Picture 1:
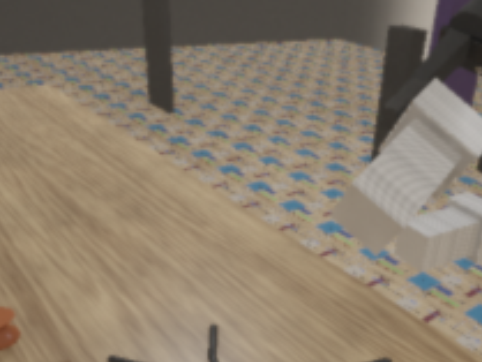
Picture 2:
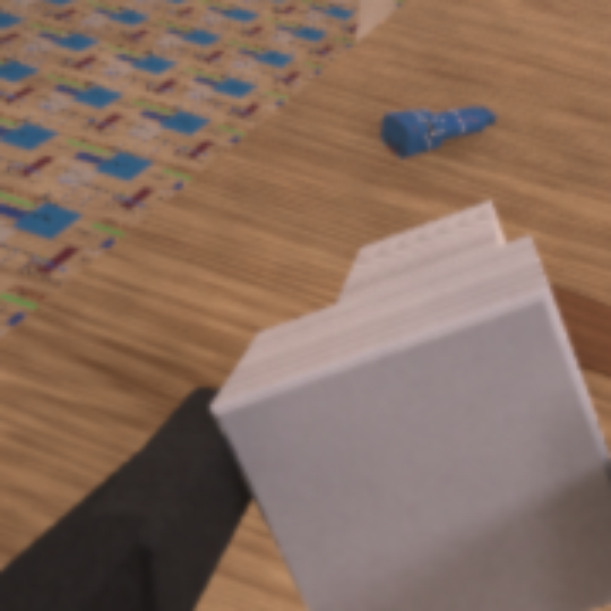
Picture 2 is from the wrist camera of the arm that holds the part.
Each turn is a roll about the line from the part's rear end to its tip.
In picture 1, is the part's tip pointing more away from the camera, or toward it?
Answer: toward

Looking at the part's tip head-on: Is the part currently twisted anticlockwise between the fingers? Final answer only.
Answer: no
